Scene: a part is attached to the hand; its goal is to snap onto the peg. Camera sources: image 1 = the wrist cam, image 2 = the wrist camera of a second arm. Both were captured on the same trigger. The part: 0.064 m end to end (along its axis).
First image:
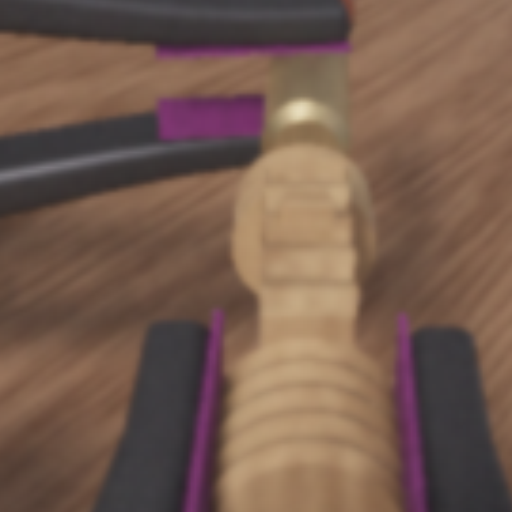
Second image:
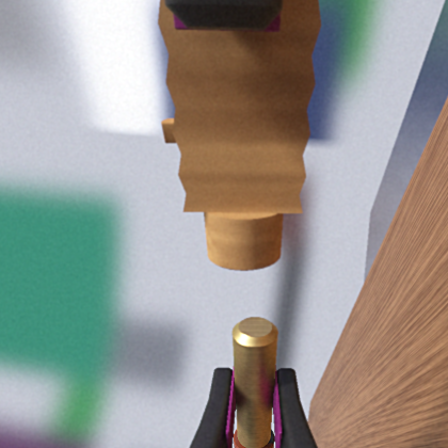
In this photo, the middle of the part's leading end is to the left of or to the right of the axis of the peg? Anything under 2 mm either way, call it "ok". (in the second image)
Left
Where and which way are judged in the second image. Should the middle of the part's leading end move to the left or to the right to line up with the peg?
Right
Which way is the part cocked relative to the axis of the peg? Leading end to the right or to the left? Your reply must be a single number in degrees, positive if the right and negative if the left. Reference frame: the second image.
0
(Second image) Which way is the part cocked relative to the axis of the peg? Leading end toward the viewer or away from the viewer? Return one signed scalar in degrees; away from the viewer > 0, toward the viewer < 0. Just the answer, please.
-1
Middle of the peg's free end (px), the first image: x=306, y=148
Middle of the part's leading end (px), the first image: x=303, y=204
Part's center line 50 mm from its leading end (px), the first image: x=307, y=438
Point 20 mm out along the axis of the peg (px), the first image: x=303, y=210
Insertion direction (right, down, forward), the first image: [0.02, -0.54, 0.84]
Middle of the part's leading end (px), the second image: x=244, y=254
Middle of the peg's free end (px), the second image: x=255, y=326
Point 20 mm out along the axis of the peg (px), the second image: x=255, y=267
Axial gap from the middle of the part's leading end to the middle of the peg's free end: 24 mm
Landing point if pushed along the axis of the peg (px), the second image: x=245, y=326
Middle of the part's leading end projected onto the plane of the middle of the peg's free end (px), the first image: x=306, y=131
